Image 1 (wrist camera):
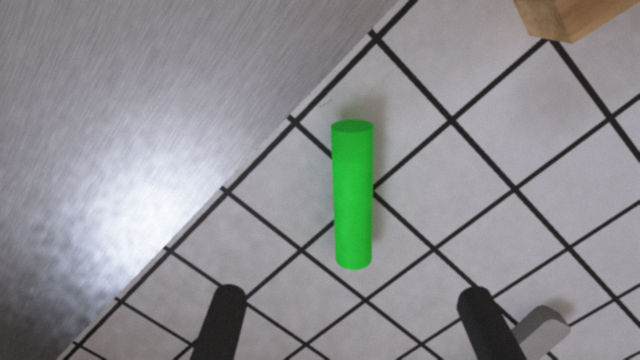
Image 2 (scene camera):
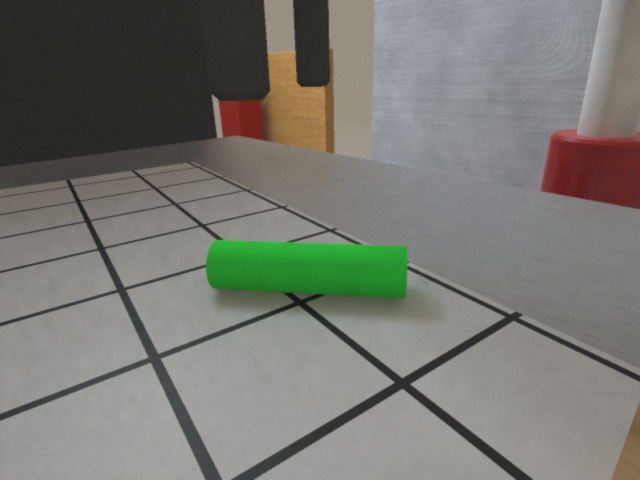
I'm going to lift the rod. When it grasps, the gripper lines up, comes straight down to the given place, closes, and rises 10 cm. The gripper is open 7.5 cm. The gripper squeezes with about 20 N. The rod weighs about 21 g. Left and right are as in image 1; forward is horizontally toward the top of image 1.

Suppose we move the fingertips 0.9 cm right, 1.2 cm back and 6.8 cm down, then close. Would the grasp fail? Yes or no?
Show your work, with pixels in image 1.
Open fingertips: (288, 223) and (429, 224)
Their height above the table: 0.8 cm
Way in: clear.
The fingers overlap it by 1.2 cm from their tips.
Width at the pads: 1.9 cm
Once gripped, the pads press on it about 5° from head-on.
Weight: about 21 g
Center of mass: (352, 197), 1.7 cm horizontally from the middle of where it's gripped
The pads can hold that.
Answer: No

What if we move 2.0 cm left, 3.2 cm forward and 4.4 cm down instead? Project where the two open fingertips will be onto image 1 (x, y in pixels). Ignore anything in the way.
(214, 167) and (388, 167)

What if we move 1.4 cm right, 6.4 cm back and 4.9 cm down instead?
(298, 322) and (434, 323)

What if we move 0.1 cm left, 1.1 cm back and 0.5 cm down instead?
(249, 309) and (444, 311)

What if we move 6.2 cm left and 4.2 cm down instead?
(129, 231) and (291, 232)
